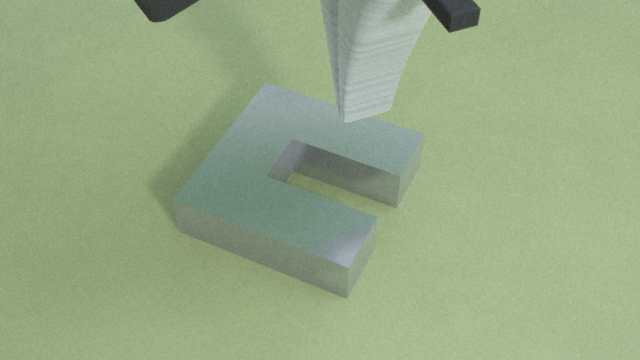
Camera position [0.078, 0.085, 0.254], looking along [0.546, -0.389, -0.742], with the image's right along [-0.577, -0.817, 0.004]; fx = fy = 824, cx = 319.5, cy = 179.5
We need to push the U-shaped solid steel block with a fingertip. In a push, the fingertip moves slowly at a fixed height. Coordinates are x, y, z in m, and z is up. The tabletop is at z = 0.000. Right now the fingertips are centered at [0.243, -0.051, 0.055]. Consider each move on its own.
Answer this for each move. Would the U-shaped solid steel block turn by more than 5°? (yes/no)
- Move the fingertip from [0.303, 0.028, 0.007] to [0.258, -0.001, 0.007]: yes
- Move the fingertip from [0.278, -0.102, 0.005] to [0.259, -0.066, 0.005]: yes
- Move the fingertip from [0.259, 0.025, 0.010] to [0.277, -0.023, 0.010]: yes
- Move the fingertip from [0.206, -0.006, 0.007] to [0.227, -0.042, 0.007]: yes
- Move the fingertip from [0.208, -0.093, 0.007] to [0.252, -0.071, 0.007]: yes
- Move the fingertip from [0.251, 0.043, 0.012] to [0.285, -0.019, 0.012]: yes
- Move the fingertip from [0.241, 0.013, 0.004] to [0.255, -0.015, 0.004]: no
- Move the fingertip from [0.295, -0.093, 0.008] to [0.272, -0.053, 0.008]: no
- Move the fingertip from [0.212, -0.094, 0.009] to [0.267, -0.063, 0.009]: yes
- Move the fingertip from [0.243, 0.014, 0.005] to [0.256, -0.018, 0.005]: no
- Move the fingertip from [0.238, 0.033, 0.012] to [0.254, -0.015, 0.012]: no
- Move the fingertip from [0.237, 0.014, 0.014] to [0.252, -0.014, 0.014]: no
